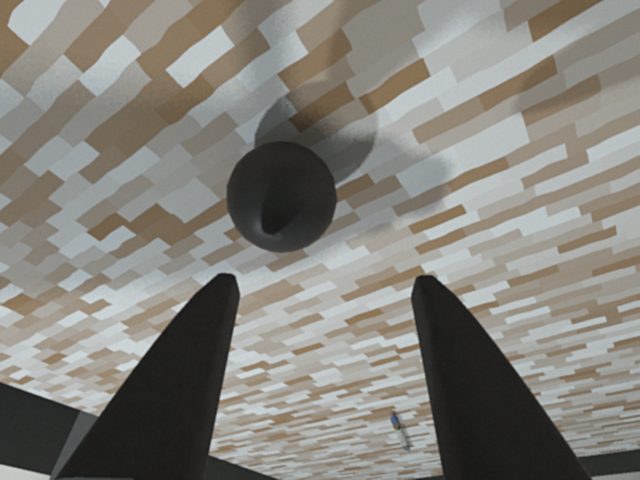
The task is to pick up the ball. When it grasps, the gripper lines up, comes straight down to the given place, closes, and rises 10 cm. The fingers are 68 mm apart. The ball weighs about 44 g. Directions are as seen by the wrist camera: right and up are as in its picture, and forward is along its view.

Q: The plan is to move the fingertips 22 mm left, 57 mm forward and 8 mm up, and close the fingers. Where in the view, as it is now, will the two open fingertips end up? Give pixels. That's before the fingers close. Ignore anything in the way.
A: (221, 257) and (346, 258)

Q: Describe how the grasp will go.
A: The fingers miss it, and close on air.

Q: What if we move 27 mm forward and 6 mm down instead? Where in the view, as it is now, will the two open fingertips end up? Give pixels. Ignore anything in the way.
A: (251, 290) and (398, 292)

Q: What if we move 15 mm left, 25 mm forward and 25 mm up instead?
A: (216, 224) and (365, 225)

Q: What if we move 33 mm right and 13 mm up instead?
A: (321, 250) and (497, 252)

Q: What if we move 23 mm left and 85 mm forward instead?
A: (231, 268) and (341, 269)
